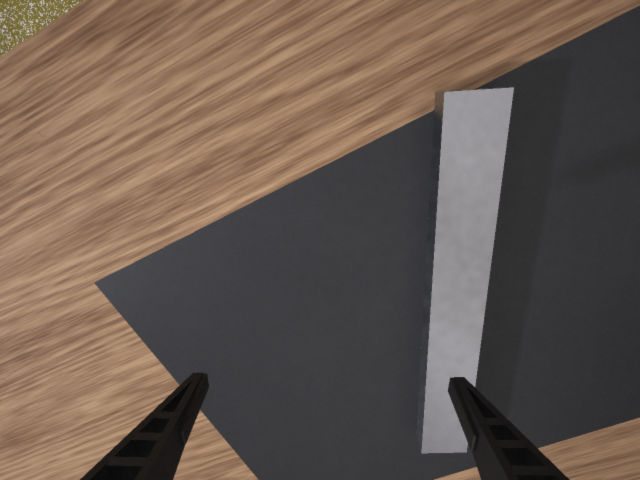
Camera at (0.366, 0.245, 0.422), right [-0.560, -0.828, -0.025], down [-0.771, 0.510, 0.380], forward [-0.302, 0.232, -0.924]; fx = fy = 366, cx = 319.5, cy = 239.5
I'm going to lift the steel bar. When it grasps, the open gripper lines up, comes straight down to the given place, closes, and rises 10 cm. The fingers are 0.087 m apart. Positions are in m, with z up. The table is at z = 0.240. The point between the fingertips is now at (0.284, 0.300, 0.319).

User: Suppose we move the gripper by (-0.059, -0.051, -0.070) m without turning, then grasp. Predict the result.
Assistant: It's held firmly, and lifts cleanly.

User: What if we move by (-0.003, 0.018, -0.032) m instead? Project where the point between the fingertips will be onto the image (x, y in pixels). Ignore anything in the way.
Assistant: (300, 350)

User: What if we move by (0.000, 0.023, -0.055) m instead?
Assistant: (290, 321)

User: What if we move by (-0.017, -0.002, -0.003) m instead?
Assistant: (356, 402)

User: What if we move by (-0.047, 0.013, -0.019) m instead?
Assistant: (361, 430)

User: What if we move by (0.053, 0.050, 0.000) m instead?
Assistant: (125, 343)

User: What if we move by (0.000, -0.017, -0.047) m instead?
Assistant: (358, 292)

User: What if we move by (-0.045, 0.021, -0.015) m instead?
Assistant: (343, 442)
